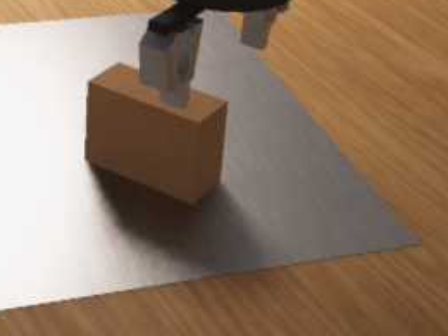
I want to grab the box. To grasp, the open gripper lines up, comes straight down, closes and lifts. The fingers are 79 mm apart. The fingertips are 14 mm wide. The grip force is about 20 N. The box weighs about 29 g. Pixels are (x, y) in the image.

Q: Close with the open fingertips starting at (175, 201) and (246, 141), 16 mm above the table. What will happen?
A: It's held firmly, and lifts cleanly.
